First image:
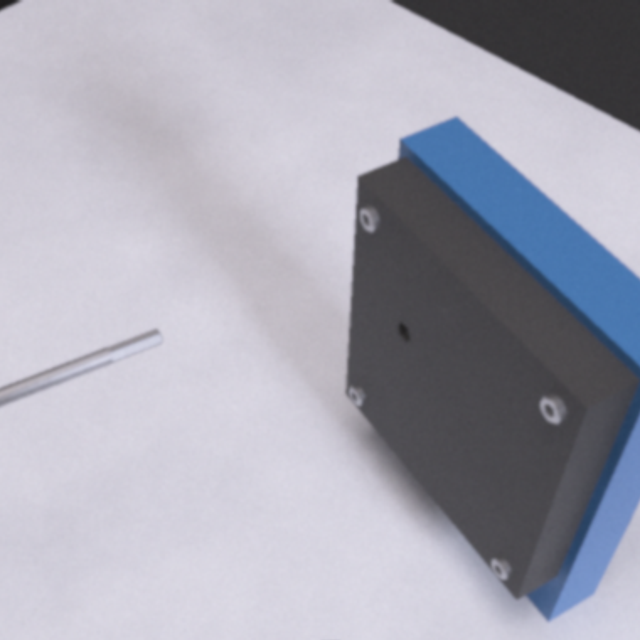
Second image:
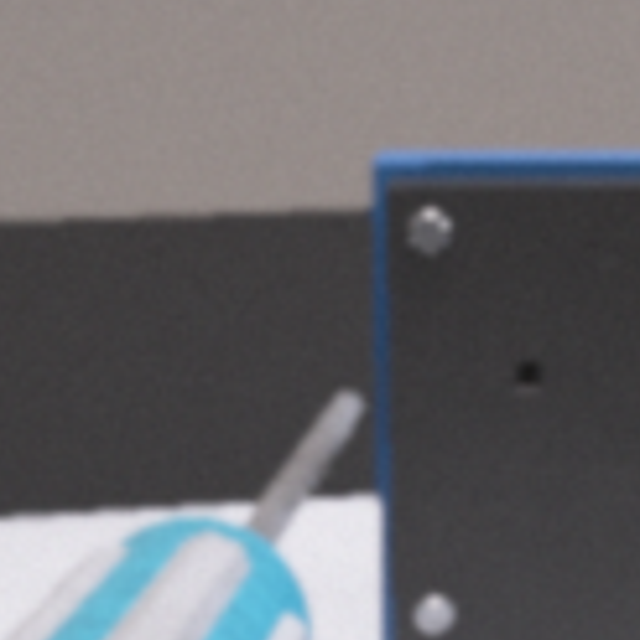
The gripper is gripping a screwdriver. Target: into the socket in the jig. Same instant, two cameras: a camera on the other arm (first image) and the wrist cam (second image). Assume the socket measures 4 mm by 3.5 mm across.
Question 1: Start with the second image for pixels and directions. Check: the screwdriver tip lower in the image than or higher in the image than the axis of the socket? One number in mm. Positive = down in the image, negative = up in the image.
-4.5
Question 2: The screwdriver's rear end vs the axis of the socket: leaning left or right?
Left
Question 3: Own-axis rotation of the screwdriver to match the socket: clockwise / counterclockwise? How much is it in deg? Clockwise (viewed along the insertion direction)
Hard to tell from this view: probably between 11° clockwise and 24° counterclockwise. A closer look or another angle would help.
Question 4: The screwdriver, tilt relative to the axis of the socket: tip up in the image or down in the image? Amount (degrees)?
Down, 1°
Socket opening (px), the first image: (403, 332)
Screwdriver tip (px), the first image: (160, 335)
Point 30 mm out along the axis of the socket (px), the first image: (267, 396)
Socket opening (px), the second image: (528, 376)
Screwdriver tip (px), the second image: (348, 405)
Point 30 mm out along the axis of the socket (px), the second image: (527, 425)
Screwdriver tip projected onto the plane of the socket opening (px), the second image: (377, 341)
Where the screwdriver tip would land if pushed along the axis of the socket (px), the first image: (349, 254)
